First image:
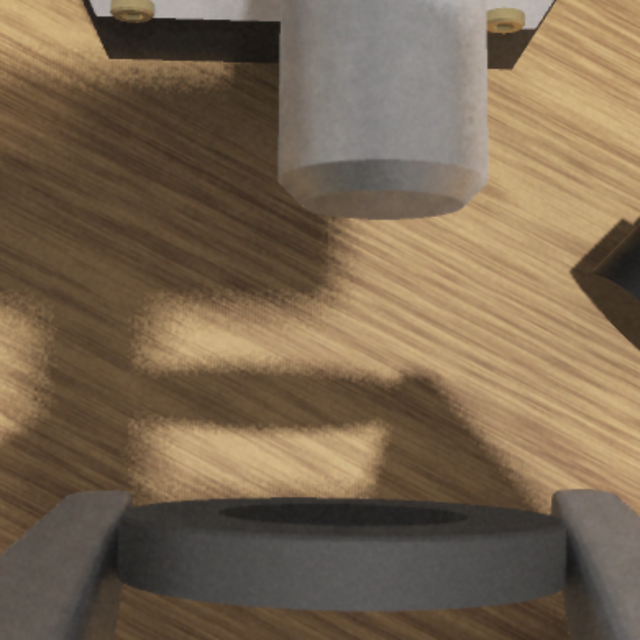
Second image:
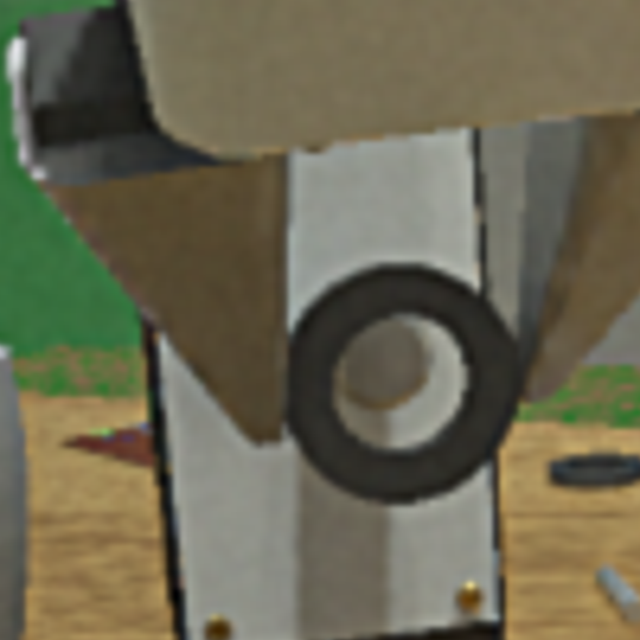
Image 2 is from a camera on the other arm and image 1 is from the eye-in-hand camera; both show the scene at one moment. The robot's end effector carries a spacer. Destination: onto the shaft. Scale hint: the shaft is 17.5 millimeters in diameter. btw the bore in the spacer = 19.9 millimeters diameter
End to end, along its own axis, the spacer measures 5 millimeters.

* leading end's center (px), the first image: (343, 513)
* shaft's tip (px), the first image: (383, 205)
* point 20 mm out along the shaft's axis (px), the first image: (382, 449)
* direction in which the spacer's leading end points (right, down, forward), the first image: [0.02, -0.99, 0.13]
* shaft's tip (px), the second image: (383, 359)
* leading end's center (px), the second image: (397, 380)
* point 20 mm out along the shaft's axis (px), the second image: (411, 379)
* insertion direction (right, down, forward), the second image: [-0.20, -0.22, 0.95]
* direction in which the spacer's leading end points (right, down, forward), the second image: [-0.19, -0.24, 0.95]
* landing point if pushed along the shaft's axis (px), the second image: (364, 355)
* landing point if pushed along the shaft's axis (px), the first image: (346, 203)

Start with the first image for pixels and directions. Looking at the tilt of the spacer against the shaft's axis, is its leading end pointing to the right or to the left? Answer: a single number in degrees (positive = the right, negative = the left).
+1

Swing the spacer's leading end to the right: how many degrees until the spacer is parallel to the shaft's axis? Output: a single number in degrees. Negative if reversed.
-1

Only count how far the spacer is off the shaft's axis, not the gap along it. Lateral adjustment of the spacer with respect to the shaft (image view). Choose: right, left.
Right

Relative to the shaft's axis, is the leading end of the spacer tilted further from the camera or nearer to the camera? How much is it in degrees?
nearer, 1°

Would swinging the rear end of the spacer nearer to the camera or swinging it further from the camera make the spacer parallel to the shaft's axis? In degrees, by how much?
nearer, 1°

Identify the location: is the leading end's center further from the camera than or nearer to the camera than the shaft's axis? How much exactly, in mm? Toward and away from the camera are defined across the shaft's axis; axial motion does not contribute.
nearer, 1.2 mm

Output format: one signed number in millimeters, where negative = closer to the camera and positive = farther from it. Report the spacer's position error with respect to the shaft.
-1.2

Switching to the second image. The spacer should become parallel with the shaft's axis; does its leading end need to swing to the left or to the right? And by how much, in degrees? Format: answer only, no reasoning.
left, 1°

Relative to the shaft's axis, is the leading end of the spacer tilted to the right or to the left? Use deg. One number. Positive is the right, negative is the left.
+1
